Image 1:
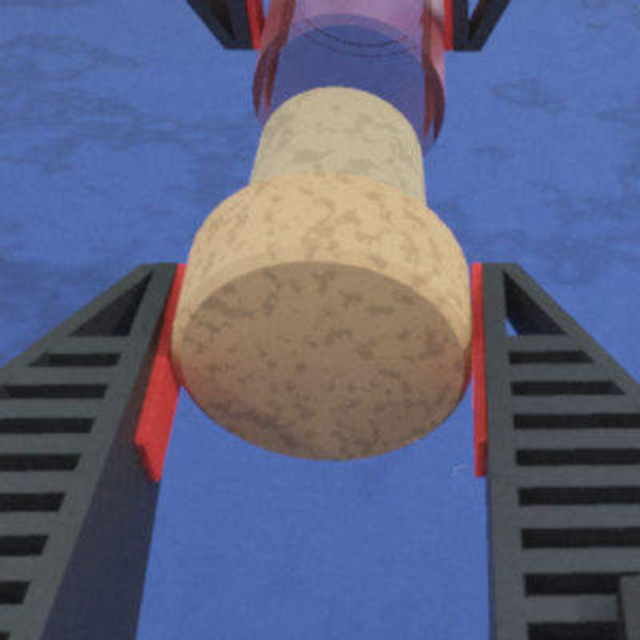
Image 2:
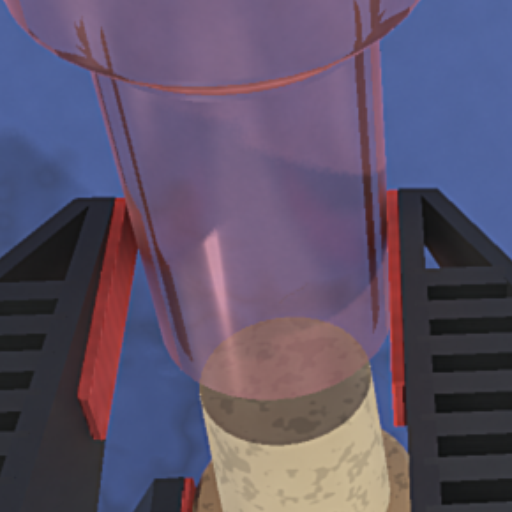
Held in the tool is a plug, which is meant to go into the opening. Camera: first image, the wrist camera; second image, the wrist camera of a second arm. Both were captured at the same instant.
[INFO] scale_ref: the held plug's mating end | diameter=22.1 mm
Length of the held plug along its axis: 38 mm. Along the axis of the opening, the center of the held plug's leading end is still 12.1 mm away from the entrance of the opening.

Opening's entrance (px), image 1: [349, 103]
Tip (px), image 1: [341, 159]
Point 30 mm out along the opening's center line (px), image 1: [335, 247]
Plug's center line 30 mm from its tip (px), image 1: [328, 318]
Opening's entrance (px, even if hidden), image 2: [277, 311]
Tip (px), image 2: [285, 378]
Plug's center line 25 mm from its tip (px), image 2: [307, 498]
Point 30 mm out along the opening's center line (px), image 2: [302, 468]
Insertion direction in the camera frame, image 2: [0.03, -0.65, -0.76]
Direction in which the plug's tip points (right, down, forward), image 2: [0.01, -0.66, -0.75]
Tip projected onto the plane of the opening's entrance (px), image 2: [274, 308]
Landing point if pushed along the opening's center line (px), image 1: [346, 106]

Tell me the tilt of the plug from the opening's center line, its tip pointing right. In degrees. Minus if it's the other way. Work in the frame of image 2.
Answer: -1

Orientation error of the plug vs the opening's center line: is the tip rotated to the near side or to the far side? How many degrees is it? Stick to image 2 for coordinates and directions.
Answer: Far side, 1°

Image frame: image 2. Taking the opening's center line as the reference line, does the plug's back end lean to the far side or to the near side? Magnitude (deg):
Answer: Near side, 1°
